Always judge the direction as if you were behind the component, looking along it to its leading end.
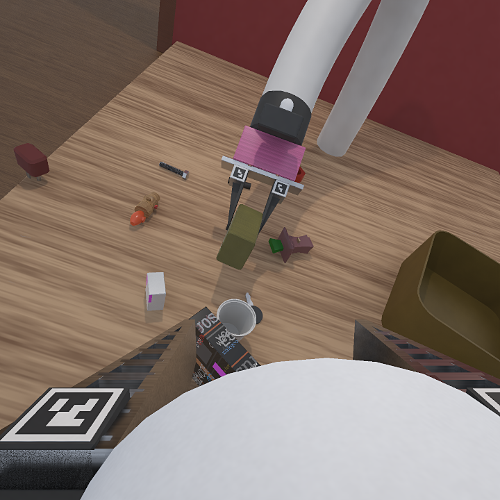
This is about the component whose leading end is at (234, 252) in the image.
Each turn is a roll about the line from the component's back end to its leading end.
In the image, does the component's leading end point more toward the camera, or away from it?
Toward
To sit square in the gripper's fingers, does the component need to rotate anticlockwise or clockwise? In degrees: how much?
Clockwise, 6°
